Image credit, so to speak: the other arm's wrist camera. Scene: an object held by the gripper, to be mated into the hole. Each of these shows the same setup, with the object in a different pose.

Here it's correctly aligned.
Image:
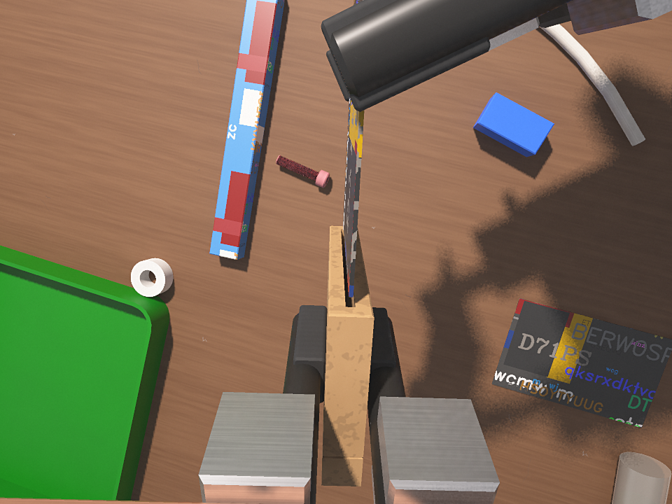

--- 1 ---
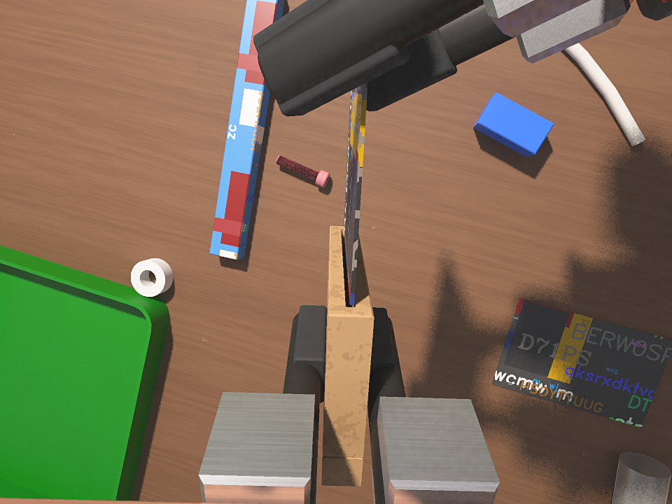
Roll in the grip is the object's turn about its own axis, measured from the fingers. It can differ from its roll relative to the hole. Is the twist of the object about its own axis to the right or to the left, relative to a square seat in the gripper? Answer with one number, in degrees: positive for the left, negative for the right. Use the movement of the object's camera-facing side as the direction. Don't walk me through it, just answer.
-25
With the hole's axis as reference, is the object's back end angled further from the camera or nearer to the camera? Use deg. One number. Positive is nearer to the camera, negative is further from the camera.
0
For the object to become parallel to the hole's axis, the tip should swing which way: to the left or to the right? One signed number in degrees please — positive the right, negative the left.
0
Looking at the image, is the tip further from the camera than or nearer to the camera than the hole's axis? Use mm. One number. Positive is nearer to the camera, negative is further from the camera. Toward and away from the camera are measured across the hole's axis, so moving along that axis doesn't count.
0
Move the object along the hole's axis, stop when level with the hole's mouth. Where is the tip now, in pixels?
[347, 259]

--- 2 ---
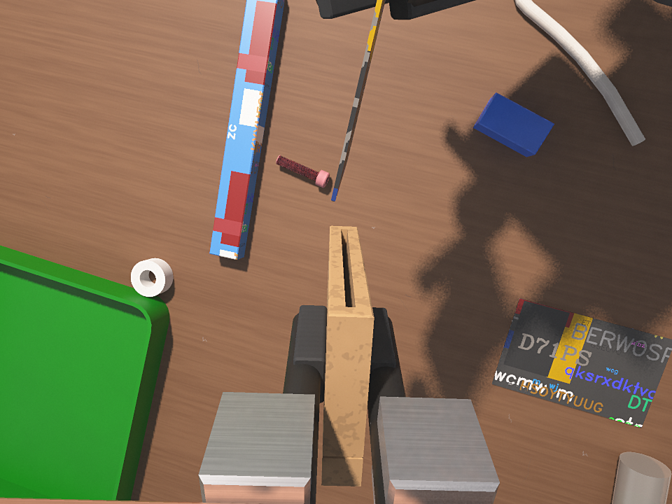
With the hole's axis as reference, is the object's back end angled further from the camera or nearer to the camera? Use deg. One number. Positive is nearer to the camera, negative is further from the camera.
1
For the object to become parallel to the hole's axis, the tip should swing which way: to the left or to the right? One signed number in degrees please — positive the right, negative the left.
11
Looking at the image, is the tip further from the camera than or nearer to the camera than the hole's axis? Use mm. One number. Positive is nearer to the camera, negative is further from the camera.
-5
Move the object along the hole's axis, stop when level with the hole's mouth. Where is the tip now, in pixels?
[337, 253]

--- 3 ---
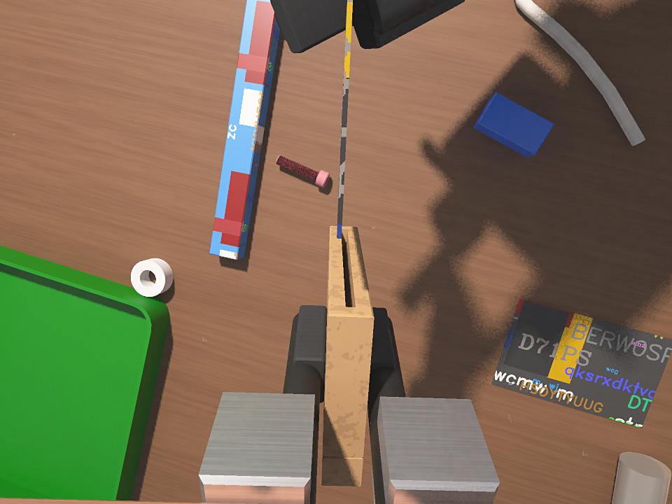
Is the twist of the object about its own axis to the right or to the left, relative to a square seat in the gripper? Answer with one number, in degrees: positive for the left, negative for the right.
27
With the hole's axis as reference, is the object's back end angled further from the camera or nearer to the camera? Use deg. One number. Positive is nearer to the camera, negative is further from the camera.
-5
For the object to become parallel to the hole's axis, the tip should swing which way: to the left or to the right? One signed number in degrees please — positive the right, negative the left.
0
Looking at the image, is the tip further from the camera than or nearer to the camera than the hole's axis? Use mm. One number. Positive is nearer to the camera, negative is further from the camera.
3
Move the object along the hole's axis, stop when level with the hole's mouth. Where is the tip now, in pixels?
[337, 264]

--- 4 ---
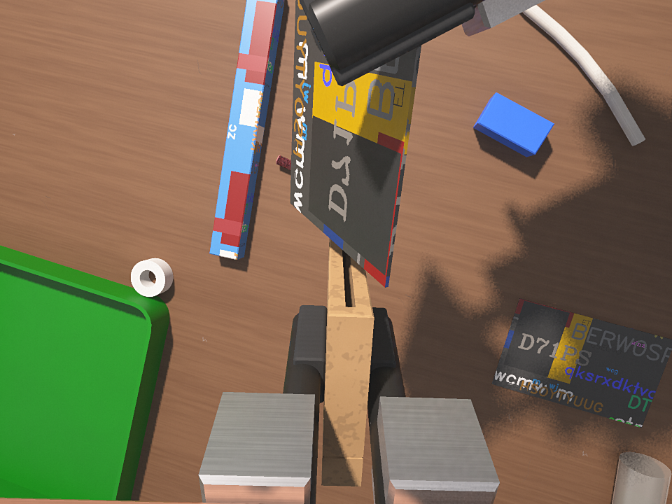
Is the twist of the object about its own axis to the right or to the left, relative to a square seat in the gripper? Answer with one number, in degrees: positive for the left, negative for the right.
-27
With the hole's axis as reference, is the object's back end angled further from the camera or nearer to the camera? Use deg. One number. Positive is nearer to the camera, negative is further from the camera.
6
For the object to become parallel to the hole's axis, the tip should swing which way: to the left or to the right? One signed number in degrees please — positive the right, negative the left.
2
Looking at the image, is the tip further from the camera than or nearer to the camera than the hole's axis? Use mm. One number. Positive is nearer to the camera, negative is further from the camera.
0
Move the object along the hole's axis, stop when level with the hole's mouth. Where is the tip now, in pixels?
[329, 258]

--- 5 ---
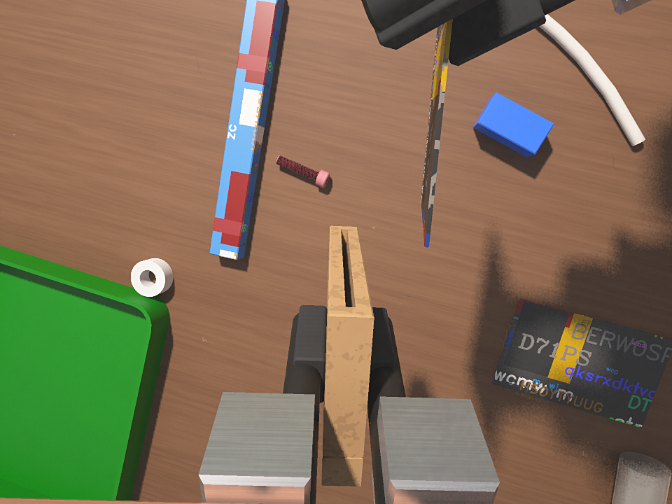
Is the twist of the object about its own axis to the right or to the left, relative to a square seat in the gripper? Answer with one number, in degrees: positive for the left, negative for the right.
-18
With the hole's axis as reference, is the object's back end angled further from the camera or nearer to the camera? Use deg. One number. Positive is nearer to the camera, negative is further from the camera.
-3
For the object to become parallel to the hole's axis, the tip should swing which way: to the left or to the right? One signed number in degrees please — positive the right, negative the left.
0
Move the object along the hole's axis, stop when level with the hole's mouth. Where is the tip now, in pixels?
[418, 265]

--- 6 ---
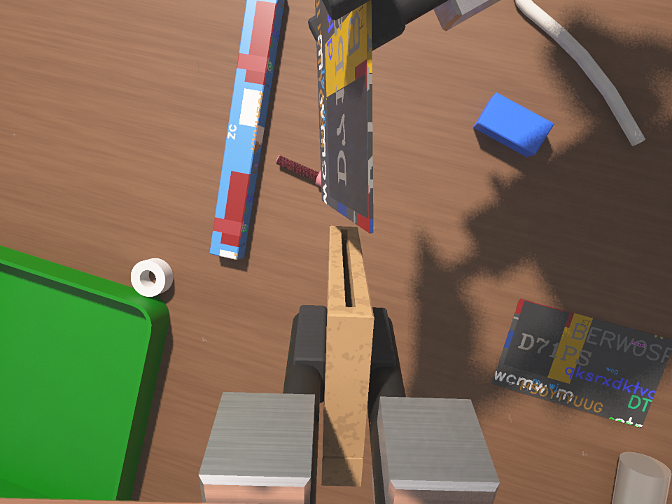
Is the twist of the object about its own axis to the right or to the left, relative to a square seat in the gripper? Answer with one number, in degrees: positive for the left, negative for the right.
-11
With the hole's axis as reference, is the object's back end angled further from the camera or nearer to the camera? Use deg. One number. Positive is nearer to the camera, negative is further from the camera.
-6
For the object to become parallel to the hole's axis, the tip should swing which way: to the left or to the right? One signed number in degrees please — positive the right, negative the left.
-4
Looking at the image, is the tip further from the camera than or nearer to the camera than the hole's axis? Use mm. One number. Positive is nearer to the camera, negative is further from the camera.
4
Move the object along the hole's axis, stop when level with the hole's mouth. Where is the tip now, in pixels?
[339, 264]
